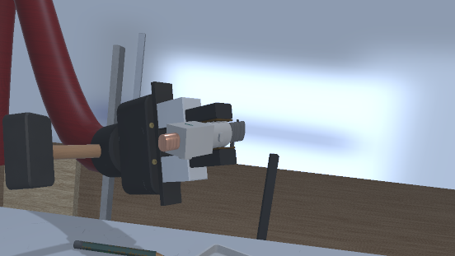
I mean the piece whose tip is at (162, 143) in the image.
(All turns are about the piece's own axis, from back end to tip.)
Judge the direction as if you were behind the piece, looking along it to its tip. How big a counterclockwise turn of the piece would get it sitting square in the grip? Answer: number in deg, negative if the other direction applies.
-17.3
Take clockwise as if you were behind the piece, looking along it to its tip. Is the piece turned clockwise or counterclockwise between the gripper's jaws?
counterclockwise
